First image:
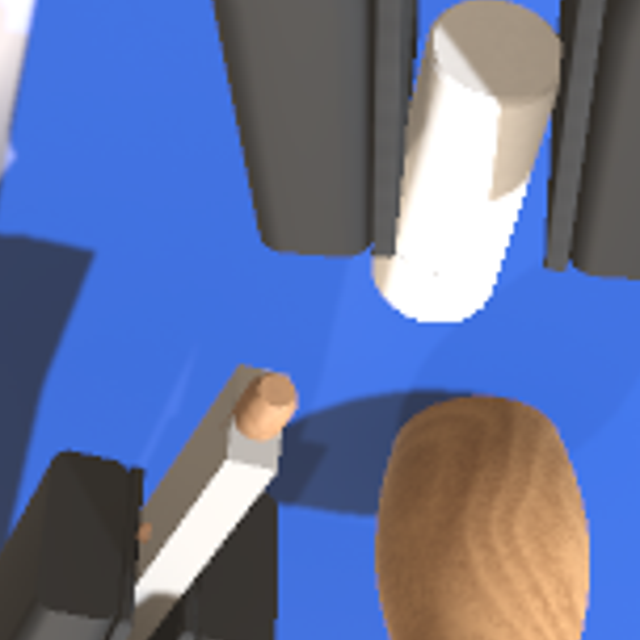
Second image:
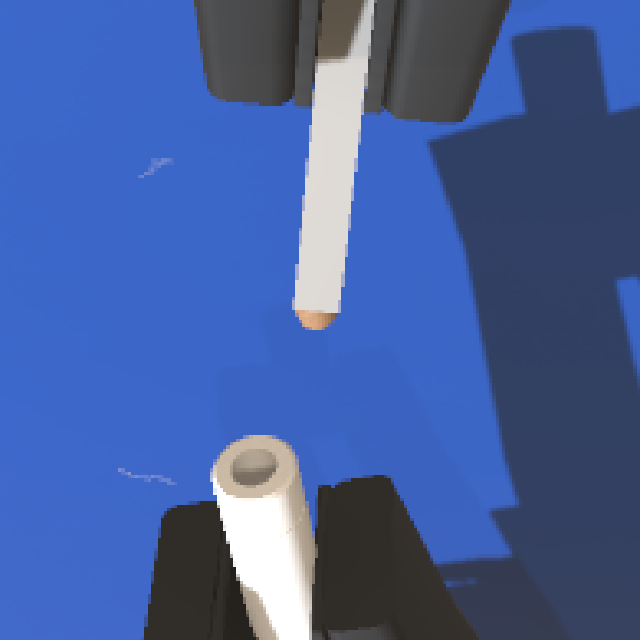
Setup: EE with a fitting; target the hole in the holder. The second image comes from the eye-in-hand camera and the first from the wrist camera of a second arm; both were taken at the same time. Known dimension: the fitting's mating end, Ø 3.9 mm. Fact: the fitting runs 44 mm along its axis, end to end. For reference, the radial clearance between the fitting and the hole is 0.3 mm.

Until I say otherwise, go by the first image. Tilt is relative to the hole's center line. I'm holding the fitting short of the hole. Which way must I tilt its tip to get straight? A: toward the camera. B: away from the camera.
B
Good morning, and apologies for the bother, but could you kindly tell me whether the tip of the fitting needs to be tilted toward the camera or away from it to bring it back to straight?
Away
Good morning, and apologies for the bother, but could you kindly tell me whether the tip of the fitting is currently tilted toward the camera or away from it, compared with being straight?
Toward
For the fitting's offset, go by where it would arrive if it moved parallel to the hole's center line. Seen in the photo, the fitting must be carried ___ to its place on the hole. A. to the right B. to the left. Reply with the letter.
A
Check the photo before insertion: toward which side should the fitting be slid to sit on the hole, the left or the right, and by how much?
The right, 8.6 mm
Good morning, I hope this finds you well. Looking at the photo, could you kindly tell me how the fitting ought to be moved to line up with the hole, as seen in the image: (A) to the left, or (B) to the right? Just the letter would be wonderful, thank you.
B
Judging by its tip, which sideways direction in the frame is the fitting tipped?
Right
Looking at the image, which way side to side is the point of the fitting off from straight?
Right
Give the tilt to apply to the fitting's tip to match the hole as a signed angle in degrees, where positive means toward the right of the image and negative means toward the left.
-12°
